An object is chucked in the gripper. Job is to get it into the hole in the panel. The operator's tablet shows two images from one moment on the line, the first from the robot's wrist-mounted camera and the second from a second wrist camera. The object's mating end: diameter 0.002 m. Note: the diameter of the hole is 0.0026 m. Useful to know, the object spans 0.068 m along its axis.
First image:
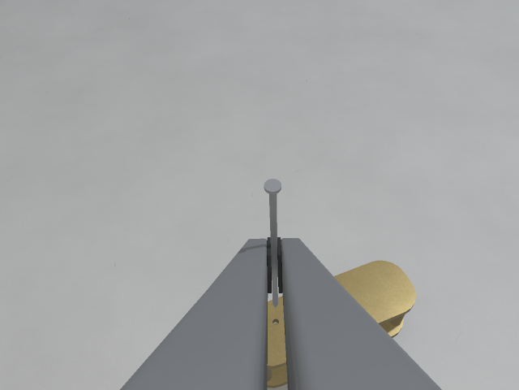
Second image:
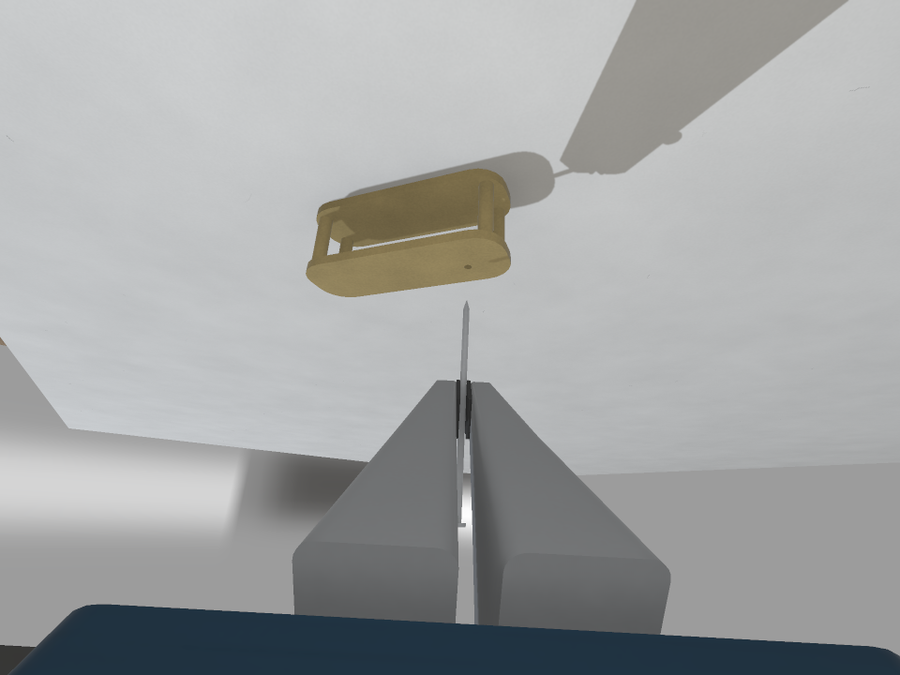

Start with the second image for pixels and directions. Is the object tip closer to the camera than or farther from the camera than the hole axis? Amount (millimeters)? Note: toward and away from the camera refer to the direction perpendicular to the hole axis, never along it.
0.0 mm
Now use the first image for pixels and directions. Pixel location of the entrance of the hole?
[275, 322]
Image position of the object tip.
[275, 307]
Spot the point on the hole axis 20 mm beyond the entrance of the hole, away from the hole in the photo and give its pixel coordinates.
[275, 298]
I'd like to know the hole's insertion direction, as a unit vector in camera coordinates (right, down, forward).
[0.03, 0.65, 0.76]
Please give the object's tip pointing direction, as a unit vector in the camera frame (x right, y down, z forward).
[0.03, 0.65, 0.76]
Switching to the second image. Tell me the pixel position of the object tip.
[466, 300]
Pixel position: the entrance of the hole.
[467, 267]
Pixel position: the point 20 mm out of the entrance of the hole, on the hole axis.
[465, 321]
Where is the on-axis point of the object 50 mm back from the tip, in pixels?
[460, 458]
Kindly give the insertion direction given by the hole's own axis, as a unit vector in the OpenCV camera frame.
[0.05, -0.93, 0.37]
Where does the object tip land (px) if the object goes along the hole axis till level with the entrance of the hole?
[468, 267]
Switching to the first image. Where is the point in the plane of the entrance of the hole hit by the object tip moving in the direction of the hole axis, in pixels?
[275, 322]
